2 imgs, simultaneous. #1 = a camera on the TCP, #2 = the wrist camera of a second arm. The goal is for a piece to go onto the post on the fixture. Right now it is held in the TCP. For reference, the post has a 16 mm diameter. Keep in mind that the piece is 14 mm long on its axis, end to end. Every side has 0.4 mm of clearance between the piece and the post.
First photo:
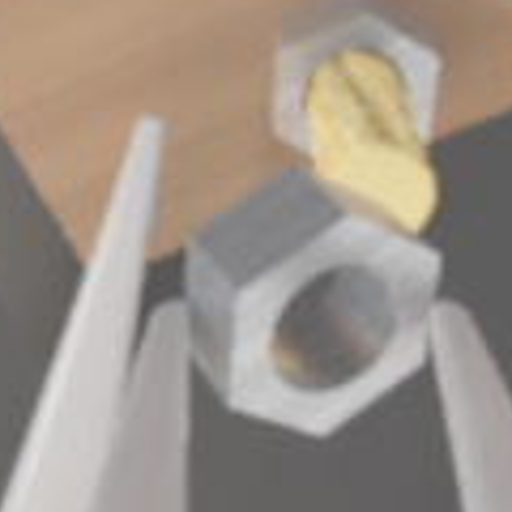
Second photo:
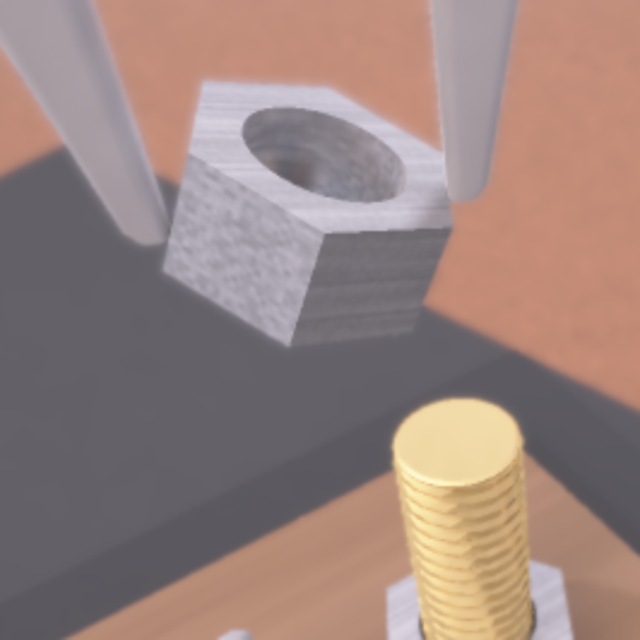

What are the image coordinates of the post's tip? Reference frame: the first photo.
(379, 198)
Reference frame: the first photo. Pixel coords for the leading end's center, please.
(281, 270)
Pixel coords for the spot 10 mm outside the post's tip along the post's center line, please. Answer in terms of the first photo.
(387, 234)
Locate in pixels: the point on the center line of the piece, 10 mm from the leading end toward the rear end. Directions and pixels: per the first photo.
(320, 313)
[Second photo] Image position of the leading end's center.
(293, 265)
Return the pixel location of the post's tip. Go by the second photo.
(456, 438)
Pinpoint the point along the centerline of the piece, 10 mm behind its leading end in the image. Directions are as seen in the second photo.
(317, 184)
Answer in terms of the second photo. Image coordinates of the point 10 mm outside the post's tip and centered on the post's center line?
(449, 374)
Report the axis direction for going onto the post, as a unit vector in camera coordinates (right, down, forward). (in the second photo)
[0.05, 0.71, 0.71]
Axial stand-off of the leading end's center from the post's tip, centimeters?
2.50 cm
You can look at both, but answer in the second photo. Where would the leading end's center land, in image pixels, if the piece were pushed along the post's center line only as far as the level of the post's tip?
(331, 437)
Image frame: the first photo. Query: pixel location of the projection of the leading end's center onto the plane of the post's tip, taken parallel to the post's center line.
(272, 175)
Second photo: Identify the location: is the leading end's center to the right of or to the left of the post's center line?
left
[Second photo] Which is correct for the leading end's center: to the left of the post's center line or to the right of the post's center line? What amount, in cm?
left, 1.48 cm
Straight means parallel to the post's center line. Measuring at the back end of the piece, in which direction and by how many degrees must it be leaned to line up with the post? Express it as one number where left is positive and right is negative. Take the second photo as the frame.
+24°
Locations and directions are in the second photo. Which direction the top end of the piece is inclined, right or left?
It is inclined to the right.
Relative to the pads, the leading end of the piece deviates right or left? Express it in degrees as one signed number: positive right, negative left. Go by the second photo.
-24
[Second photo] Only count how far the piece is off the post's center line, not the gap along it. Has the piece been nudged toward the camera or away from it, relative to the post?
Away from it
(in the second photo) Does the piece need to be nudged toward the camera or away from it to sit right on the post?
Toward it
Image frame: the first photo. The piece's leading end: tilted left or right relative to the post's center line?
left
